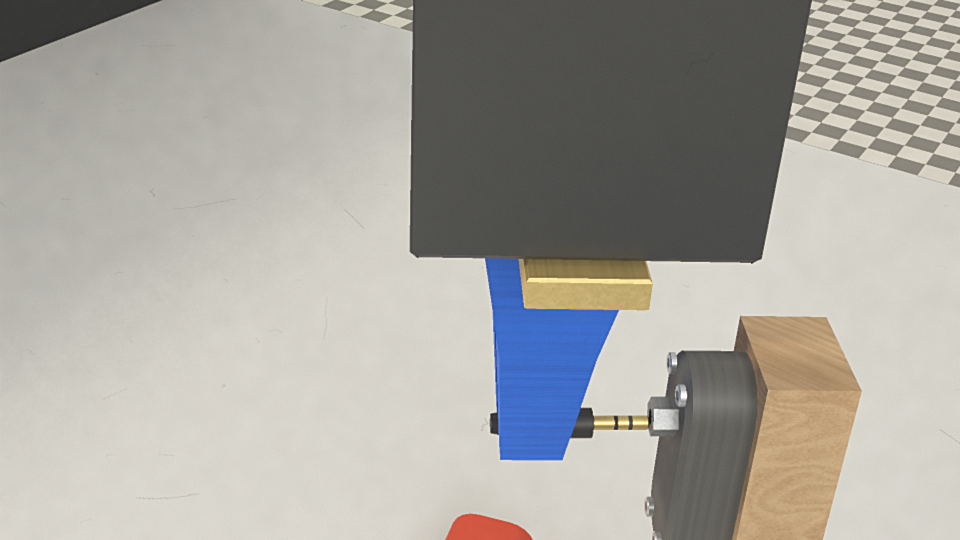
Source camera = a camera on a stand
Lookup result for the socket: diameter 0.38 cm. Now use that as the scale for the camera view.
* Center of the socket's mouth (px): (650, 416)
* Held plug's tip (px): (648, 422)
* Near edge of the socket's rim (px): (651, 416)
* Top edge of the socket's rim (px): (650, 408)
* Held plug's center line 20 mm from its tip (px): (566, 423)
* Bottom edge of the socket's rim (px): (650, 424)
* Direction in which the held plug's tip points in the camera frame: [1.00, 0.00, 0.07]
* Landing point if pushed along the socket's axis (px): (649, 422)
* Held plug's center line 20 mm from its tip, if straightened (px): (566, 421)
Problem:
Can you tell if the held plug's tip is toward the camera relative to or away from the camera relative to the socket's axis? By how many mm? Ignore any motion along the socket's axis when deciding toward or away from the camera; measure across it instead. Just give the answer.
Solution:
1.3 mm away
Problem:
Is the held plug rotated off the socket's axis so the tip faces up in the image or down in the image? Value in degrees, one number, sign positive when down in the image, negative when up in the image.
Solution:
-1
